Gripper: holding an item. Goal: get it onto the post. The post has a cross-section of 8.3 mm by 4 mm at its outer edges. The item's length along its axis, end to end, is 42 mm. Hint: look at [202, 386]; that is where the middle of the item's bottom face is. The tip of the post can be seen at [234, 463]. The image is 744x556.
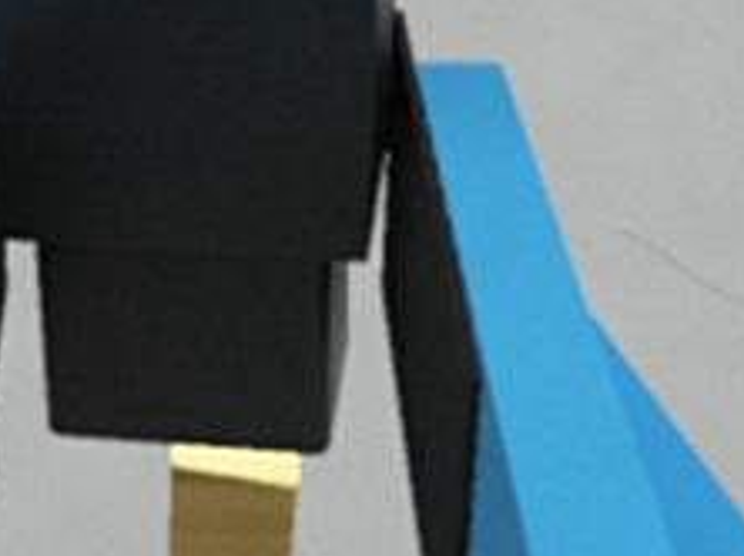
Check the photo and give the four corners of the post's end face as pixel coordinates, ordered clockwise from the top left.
[173, 439], [297, 445], [297, 488], [170, 482]
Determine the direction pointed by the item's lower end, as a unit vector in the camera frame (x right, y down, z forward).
[0.03, 0.88, 0.47]
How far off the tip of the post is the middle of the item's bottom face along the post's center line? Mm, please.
7.8 mm
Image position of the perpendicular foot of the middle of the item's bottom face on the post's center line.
[239, 375]
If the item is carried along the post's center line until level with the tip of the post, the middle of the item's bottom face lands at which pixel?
[198, 474]
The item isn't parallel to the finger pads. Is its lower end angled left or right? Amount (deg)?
right, 1°
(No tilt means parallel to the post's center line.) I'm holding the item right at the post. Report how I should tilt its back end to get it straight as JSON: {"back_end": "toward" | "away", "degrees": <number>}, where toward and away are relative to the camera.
{"back_end": "toward", "degrees": 7}
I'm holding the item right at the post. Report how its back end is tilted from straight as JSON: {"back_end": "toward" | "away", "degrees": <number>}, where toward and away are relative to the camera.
{"back_end": "away", "degrees": 7}
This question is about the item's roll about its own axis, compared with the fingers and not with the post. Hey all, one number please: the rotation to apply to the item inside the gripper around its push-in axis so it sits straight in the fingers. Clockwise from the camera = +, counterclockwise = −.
-9°
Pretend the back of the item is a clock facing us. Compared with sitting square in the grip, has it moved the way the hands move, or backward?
It has moved the way the hands move, 9°.
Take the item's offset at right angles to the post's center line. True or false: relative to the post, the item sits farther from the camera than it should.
False
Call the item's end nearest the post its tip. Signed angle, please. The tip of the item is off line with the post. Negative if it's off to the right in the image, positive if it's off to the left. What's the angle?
-3°
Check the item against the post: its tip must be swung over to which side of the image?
Left
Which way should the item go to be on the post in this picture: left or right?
right
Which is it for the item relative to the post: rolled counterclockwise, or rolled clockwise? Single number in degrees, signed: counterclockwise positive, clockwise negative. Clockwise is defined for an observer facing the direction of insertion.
-7
